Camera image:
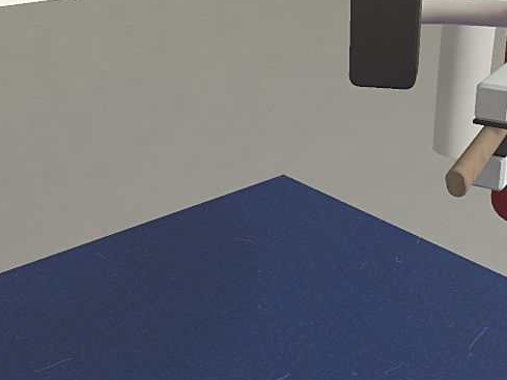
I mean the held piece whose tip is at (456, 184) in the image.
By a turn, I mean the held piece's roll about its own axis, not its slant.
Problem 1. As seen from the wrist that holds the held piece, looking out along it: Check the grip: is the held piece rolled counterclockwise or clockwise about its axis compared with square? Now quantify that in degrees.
clockwise, 16°
